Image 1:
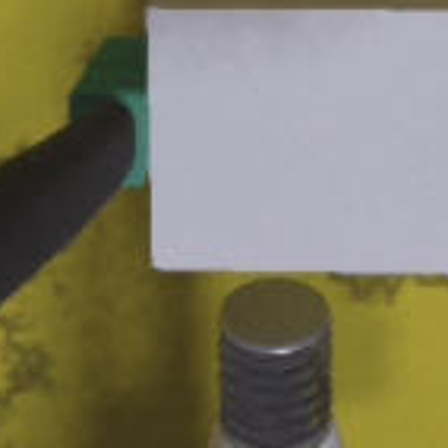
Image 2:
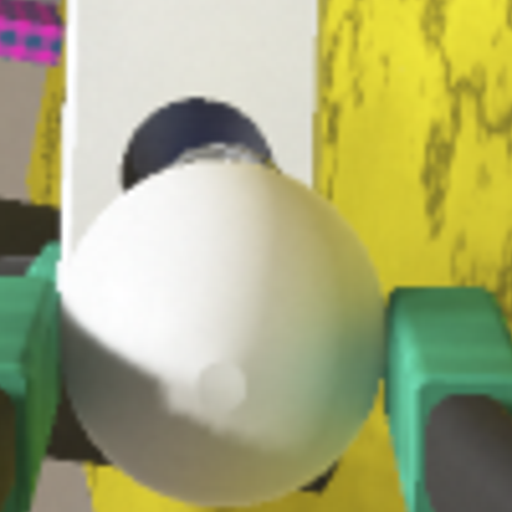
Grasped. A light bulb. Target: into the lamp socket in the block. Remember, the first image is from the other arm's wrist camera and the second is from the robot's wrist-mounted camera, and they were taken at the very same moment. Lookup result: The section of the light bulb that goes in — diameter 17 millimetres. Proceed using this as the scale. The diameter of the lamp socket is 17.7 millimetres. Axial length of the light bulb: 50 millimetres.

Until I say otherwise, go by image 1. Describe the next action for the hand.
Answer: Shift the light bulb 3 mm towards the camera. Then guide it straight in.
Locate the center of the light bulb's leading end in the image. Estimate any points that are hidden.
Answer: [275, 309]
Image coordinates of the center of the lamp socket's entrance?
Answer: [276, 209]
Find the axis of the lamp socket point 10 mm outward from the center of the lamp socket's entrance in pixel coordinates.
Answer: [277, 275]
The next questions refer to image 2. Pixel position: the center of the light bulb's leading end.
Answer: [224, 221]
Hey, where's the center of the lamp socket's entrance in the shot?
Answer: [197, 175]
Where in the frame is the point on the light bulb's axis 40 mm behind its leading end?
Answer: [222, 347]
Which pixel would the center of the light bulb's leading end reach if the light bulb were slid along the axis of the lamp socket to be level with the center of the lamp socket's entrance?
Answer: [225, 180]
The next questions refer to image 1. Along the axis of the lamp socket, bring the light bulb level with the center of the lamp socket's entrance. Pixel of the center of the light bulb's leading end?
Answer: [274, 197]
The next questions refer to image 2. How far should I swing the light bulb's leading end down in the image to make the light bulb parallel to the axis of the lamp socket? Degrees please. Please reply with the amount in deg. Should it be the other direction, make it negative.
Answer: 0.0
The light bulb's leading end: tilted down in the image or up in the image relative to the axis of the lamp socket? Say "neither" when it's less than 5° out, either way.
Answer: neither
